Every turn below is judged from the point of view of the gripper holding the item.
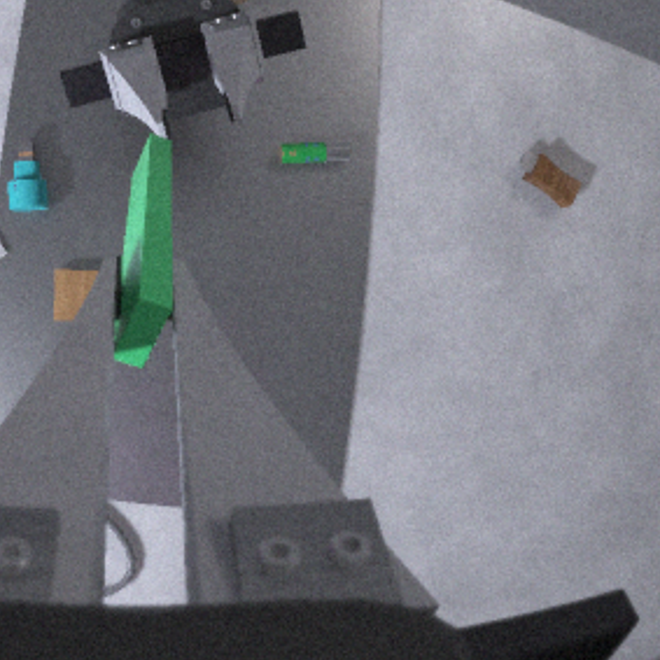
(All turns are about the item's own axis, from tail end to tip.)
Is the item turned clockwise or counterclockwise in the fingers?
clockwise
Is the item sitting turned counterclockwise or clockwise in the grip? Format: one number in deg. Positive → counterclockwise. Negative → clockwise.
-22
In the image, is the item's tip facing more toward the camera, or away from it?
away
